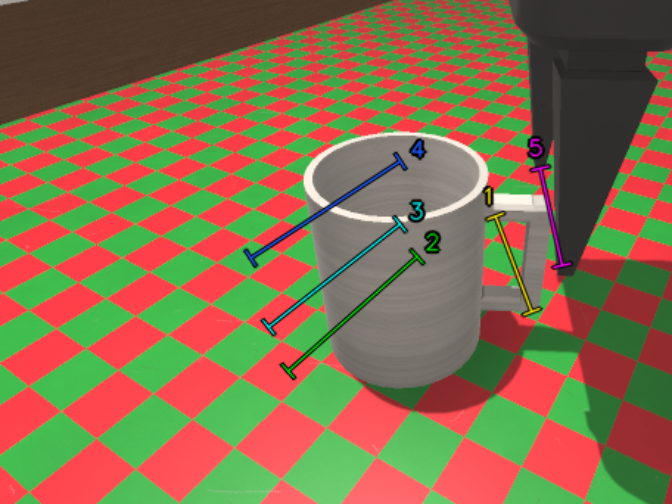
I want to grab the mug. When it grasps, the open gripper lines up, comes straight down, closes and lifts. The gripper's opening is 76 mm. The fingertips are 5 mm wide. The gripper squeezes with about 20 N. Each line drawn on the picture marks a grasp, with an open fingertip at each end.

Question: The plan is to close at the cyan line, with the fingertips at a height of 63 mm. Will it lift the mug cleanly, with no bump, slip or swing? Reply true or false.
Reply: true
